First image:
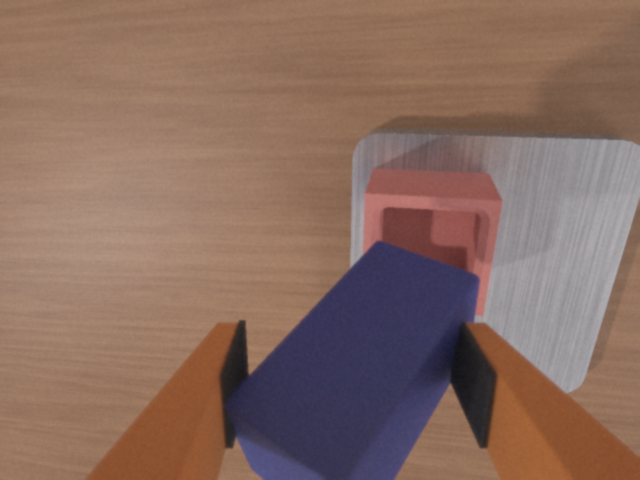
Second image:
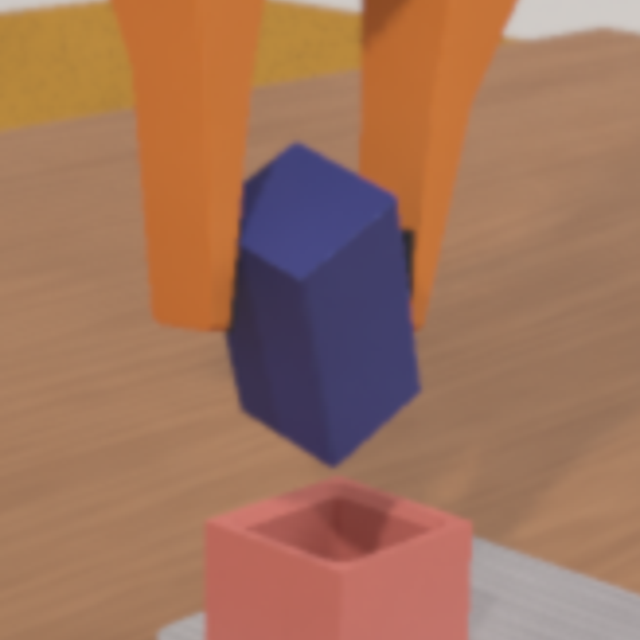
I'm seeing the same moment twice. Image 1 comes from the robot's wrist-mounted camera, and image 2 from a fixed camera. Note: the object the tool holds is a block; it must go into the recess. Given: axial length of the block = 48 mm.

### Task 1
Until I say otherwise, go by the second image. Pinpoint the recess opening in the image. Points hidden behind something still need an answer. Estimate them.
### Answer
(339, 521)
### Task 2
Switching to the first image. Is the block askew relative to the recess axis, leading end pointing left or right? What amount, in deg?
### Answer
Right, 28 deg
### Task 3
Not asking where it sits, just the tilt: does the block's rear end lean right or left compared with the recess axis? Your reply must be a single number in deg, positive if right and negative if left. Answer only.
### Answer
-28
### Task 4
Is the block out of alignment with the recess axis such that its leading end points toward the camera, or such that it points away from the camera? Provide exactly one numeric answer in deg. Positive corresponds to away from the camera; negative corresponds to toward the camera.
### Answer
-14
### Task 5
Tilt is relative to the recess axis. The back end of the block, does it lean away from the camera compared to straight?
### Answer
Yes
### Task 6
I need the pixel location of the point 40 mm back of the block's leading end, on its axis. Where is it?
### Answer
(316, 439)
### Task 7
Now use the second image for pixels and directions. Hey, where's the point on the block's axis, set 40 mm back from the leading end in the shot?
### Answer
(304, 241)
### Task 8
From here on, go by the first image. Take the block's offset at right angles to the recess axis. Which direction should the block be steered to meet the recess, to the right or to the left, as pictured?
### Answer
It should be steered to the right.
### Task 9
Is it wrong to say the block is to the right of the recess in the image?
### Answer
Yes
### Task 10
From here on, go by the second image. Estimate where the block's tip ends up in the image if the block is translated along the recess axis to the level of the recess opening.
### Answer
(328, 520)
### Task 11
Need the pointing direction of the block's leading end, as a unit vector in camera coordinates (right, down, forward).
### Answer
[0.05, 0.69, 0.73]
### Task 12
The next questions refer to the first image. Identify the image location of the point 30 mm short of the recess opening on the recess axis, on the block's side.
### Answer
(428, 319)
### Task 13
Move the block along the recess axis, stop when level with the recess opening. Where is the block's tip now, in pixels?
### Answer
(422, 250)
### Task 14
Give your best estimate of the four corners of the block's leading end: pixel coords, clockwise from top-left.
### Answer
(375, 238), (481, 275), (470, 351), (379, 311)
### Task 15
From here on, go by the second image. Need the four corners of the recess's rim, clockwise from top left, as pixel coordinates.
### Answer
(237, 520), (338, 485), (441, 521), (341, 559)
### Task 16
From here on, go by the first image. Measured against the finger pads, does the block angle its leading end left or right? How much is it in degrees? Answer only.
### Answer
Right, 37 deg
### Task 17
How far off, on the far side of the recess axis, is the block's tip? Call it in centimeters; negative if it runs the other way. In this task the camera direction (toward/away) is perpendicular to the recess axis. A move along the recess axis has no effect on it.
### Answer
-0.19
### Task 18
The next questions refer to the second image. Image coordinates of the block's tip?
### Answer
(330, 399)
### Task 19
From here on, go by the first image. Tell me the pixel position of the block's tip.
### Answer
(423, 295)
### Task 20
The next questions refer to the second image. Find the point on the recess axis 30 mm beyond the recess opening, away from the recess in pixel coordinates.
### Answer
(342, 365)
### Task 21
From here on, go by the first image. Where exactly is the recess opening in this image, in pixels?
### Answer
(426, 257)
